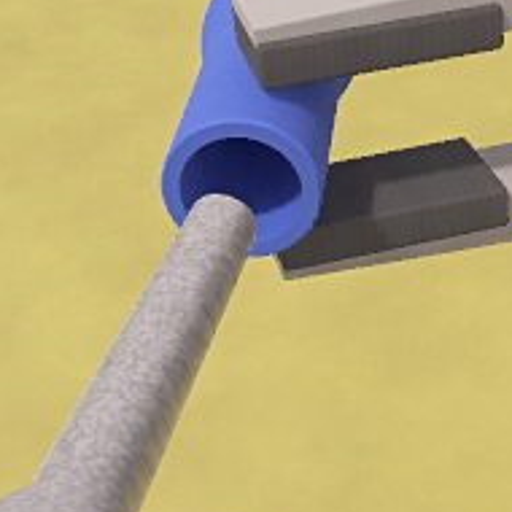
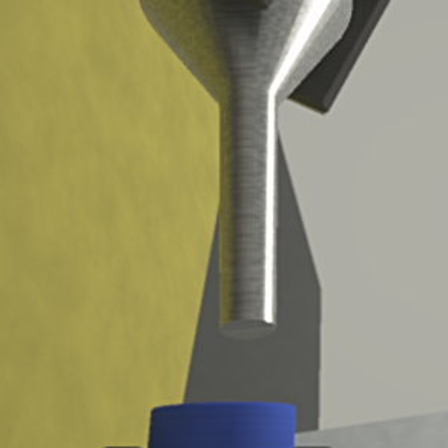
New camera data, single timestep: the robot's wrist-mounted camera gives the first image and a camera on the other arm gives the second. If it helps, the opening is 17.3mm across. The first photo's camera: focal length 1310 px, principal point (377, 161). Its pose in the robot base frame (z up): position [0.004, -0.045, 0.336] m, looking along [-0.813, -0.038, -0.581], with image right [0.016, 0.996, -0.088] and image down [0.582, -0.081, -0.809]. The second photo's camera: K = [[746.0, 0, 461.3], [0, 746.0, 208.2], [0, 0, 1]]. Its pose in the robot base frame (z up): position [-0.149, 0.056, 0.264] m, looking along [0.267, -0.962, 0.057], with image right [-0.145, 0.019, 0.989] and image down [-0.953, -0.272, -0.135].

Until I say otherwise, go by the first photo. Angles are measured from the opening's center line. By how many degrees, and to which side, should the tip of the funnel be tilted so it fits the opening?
8° to the left
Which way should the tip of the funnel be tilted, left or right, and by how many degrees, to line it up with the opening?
Left, 8 degrees
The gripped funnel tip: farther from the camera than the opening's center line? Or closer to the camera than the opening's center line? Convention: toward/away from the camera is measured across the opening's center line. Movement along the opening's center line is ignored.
Closer
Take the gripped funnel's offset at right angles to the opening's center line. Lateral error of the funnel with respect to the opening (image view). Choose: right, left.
Left
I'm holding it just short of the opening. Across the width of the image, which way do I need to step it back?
To the right.
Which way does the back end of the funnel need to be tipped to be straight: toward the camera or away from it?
The back end needs to be tipped toward the camera.
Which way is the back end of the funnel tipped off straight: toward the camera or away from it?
The back end is tipped away from the camera.
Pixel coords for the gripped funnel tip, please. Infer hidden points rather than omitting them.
(224, 222)
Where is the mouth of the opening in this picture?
(240, 191)
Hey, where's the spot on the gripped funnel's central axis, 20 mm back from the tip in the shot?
(171, 327)
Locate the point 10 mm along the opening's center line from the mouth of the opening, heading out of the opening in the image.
(230, 230)
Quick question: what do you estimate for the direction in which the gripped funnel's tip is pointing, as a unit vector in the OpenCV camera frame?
[0.22, -0.58, 0.79]
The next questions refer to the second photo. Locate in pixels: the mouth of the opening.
(225, 407)
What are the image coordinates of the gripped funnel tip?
(248, 329)
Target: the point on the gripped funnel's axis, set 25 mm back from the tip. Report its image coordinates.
(248, 202)
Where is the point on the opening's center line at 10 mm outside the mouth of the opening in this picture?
(229, 346)
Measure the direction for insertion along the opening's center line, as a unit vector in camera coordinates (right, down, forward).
[0.04, 0.95, -0.32]
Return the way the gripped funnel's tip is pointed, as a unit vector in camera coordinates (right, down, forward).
[0.14, 0.86, -0.48]
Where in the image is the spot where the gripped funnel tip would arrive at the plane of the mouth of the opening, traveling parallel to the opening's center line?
(243, 406)
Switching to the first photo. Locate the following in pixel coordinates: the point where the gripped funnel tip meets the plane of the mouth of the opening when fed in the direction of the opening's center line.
(238, 172)
